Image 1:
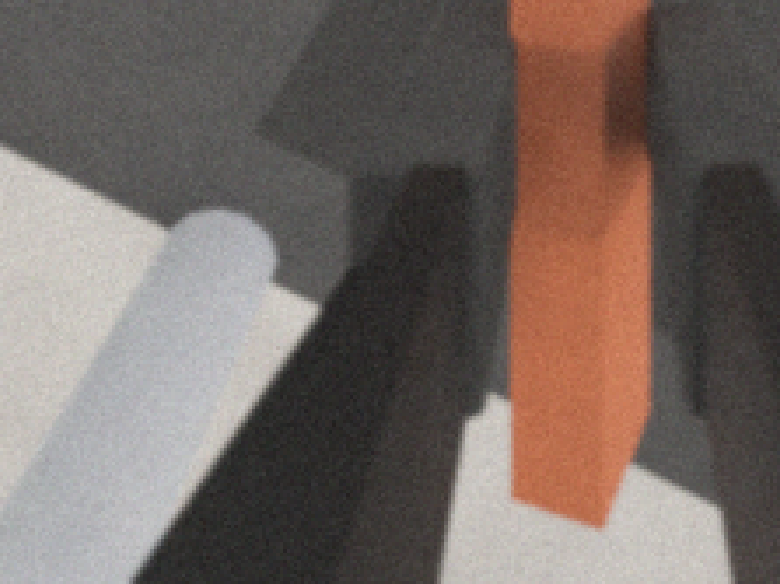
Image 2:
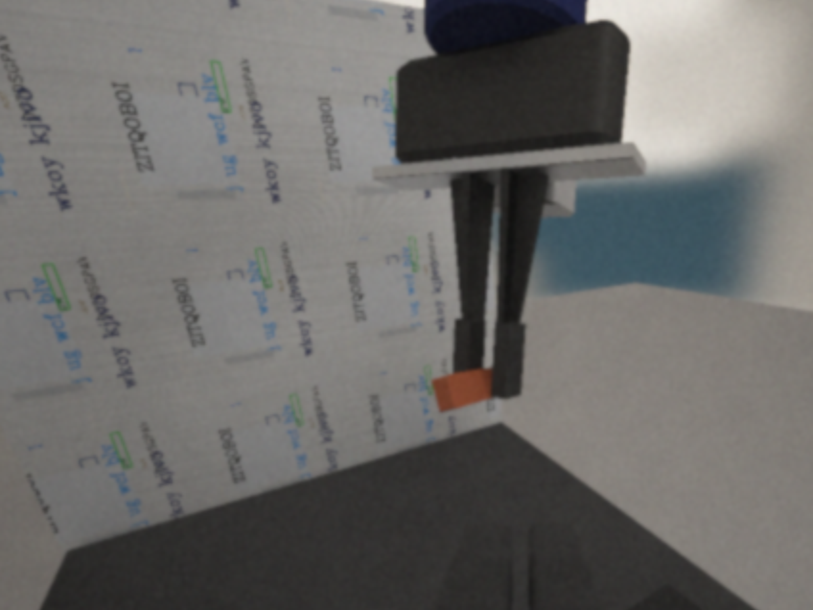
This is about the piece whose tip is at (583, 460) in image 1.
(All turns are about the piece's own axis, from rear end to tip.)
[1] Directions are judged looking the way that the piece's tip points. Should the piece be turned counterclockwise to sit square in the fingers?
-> Yes

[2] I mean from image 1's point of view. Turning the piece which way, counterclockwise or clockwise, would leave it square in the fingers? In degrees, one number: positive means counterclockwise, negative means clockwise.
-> 20.4

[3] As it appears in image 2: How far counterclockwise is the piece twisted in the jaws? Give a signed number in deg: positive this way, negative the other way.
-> 20.4

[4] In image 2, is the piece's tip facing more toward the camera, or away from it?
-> Toward

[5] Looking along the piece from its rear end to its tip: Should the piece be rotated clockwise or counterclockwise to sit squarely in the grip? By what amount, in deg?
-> Counterclockwise, 20.4°
